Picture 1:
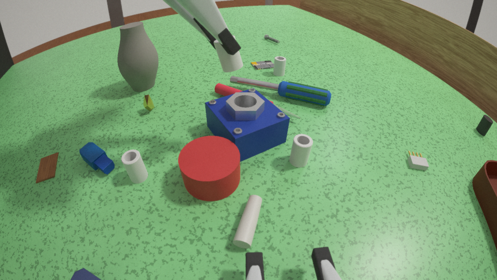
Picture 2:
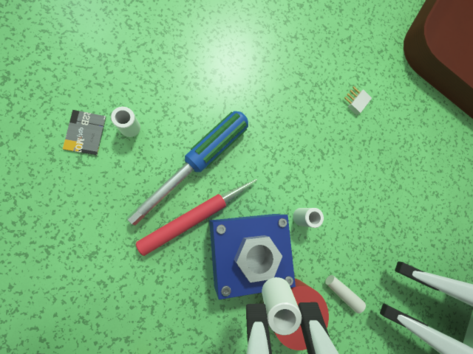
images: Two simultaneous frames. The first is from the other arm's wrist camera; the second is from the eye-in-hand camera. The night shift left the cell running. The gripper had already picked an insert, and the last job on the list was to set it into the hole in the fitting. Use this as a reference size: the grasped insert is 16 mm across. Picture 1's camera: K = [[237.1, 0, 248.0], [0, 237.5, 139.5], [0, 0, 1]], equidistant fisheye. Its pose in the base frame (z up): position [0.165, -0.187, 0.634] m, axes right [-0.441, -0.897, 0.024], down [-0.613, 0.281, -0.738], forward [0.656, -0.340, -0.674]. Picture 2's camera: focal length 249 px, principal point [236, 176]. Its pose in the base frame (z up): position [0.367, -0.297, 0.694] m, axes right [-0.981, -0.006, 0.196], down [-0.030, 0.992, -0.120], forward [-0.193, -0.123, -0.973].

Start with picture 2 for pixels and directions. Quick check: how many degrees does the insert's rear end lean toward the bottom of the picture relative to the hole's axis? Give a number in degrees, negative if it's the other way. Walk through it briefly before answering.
Leading end at [276, 291]
20 mm back along its center line: [283, 314]
If it were straight, that would be at [291, 304]
The difference has a component of 9.5 px toward the bottom of the picture
At about 2.22 px/mm, that's 9.5 / 2.22 = 4.3 mm
Its rear end leans asin(4.3 / 20) = 12° that way, so its leading end points toward the top of the picture
Answer: +12
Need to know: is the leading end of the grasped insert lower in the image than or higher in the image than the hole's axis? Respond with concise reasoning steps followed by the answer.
Leading end at [276, 291], hole at [259, 259]
Gap along the axis ≈ 33.0 mm
Pushed straight in, it lands at [259, 275]
Its miss has a component of 16.1 px toward the bottom of the picture
Scale that way ≈ 1.51 px/mm
Offset = 16.1 / 1.51 = 10.7 mm
Answer: lower
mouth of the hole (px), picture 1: [245, 101]
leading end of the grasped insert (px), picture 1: [233, 67]
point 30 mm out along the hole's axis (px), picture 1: [246, 69]
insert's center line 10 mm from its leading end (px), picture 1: [229, 55]
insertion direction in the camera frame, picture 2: [-0.20, 0.12, 0.97]
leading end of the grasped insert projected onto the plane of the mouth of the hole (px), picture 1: [233, 103]
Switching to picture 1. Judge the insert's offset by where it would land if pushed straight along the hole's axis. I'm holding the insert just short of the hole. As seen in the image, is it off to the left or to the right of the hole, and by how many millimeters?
To the left, 9.9 mm
